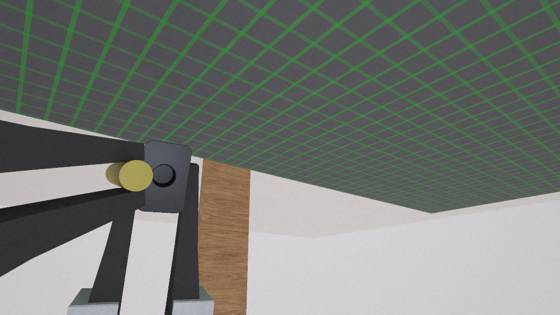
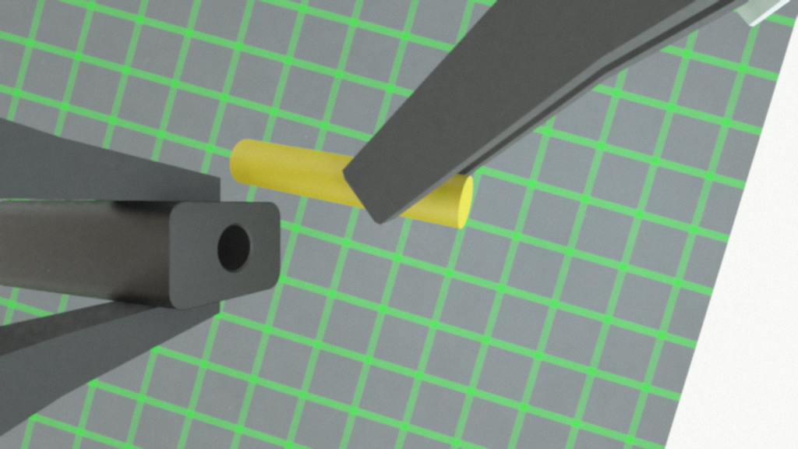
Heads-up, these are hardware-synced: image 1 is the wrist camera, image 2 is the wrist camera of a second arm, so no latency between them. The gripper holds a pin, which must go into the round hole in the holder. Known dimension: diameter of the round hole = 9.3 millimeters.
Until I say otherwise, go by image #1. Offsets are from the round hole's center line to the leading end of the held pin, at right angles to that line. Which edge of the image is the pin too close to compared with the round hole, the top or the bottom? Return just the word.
top
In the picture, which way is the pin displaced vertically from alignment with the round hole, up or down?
Up
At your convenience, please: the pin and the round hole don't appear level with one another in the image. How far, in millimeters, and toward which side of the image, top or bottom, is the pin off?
Toward the top, 1.5 mm
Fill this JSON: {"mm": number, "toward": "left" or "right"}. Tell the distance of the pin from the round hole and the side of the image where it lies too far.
{"mm": 17.5, "toward": "left"}
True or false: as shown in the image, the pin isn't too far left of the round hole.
False
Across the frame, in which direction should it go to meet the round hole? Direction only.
right
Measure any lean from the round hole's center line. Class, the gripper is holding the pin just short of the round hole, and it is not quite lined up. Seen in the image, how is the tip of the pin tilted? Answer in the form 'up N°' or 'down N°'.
down 2°
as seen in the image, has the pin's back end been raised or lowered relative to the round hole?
it's been raised.
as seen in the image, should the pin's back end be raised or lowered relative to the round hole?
it should be lowered.
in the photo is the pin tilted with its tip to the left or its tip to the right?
left
